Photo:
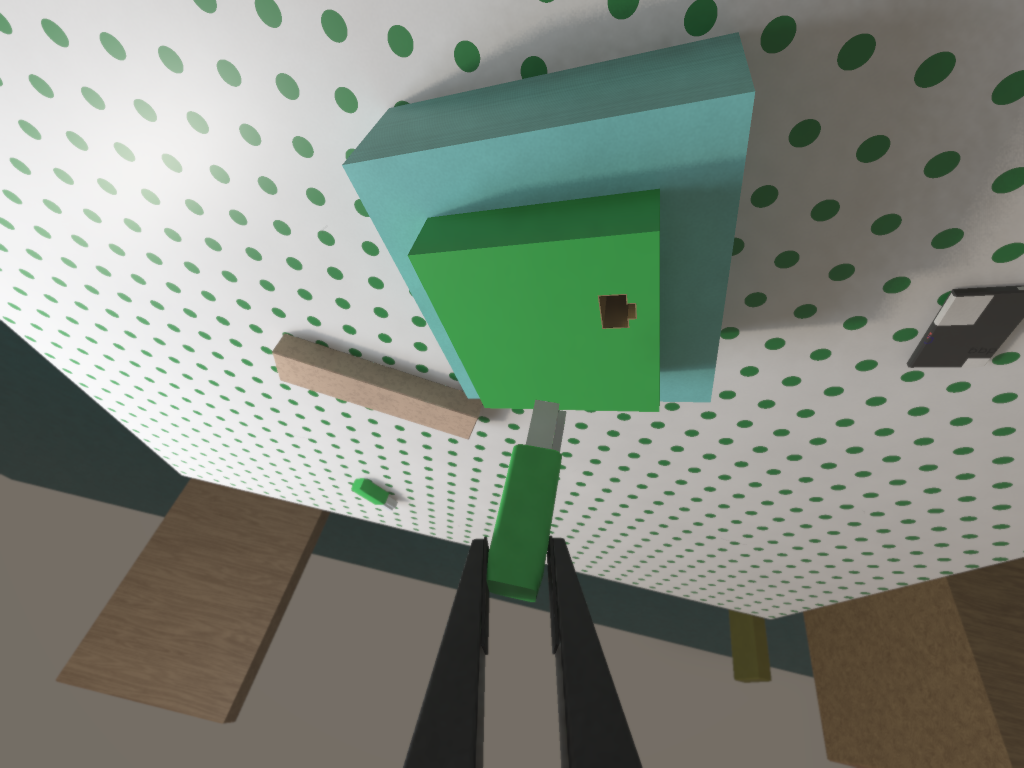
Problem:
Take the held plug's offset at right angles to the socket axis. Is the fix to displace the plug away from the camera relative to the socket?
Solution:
No

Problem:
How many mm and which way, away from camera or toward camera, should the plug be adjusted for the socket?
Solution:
19.1 mm toward the camera.

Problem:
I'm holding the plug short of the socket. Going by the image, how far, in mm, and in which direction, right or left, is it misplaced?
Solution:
14.4 mm, left

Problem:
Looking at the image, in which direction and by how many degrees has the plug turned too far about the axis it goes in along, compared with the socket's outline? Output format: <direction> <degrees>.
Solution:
clockwise 13

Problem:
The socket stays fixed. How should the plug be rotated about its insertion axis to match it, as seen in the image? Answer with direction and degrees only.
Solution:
counterclockwise 13 degrees
